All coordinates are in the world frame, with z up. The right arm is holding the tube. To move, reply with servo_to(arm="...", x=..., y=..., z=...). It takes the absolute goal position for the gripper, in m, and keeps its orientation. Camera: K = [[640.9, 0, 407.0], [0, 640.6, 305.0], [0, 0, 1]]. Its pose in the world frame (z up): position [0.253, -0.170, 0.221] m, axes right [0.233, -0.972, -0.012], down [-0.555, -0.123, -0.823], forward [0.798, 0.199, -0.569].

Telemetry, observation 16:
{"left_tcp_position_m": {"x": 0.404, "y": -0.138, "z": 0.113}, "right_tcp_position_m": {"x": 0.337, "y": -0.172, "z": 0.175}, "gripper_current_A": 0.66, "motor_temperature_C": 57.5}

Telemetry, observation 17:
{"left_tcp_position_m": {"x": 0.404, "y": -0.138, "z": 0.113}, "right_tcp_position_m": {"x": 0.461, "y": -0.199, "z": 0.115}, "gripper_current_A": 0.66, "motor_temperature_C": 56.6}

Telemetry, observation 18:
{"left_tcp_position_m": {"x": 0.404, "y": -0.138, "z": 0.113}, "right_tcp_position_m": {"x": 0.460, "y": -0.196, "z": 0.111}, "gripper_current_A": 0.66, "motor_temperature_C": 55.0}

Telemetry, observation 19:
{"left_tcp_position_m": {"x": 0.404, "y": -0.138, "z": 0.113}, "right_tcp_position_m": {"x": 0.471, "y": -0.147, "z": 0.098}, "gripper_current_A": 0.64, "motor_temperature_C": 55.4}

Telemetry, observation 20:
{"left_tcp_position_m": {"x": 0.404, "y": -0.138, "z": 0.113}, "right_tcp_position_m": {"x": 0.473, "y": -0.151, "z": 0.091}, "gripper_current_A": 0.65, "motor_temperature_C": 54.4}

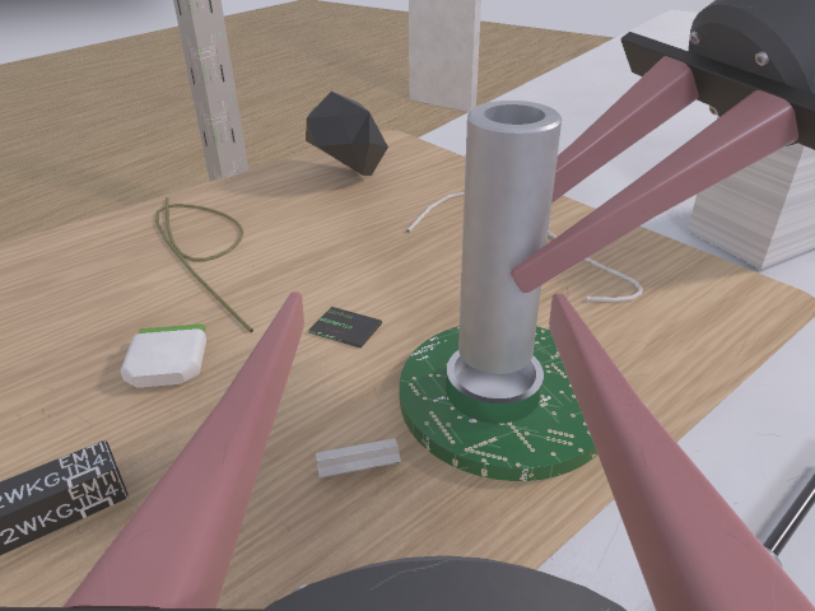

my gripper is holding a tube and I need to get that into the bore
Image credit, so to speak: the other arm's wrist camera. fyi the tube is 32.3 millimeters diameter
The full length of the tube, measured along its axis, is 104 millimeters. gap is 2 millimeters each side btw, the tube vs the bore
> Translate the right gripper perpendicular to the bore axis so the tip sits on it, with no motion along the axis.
servo_to(arm="right", x=0.472, y=-0.152, z=0.091)

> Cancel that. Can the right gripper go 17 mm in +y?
servo_to(arm="right", x=0.473, y=-0.134, z=0.091)
